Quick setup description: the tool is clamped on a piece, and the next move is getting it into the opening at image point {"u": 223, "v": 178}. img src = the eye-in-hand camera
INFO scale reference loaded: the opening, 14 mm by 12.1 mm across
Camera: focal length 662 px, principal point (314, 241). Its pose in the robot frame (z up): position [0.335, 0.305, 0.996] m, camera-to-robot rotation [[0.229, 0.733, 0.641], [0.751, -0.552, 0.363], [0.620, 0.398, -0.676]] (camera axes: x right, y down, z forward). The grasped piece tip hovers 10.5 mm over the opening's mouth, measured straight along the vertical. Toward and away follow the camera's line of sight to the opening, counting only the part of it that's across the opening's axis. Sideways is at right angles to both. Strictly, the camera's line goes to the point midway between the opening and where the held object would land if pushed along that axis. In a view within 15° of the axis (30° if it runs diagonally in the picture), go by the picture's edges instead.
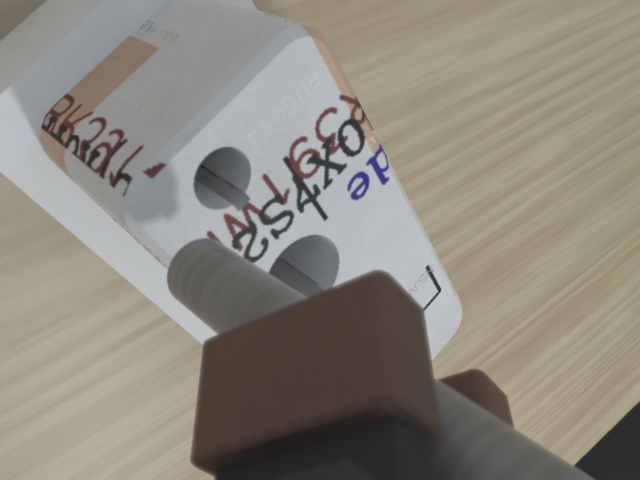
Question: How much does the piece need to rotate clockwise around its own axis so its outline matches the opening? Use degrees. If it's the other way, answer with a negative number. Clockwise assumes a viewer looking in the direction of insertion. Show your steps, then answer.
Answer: Across its leading end, its midline runs from (178, 294) to (216, 246)
Matched to the opening, that would run from (176, 293) to (218, 247)
So it's rolled about 6° counterclockwise
Final answer: 6
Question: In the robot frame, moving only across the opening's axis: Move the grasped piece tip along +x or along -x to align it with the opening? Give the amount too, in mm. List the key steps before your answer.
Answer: Move down in the image ≈ -15.4 mm, along [0.41, -0.91, 0.00]
Move farther from the camera ≈ 0.9 mm, along [0.91, 0.41, 0.00]
x: -15.4 × 0.41 + 0.9 × 0.91 = -5.5 mm
Final answer: -x, 5.5 mm
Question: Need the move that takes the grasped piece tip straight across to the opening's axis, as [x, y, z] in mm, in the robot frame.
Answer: [-5.4, 14.4, 0.0]
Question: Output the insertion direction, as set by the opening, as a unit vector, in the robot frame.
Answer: [0.00, 0.00, -1.00]
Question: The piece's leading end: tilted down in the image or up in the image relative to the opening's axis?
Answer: down
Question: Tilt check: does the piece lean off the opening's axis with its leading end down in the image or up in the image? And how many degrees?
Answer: down, 3 degrees
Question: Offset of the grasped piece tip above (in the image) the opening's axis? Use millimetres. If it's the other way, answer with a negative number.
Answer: -15.4
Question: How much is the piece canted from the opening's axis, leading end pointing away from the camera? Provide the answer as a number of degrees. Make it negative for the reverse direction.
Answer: 5
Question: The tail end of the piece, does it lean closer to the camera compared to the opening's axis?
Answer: yes
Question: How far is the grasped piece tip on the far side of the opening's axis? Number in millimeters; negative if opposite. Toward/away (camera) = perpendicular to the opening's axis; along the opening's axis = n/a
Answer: -0.9
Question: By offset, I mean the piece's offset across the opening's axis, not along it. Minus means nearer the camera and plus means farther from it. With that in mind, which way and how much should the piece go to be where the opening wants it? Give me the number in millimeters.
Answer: +0.9 mm
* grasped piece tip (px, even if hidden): (197, 270)
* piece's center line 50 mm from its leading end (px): (409, 424)
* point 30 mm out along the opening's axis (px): (328, 245)
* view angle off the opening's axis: 38 degrees
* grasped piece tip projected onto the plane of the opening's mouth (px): (168, 245)
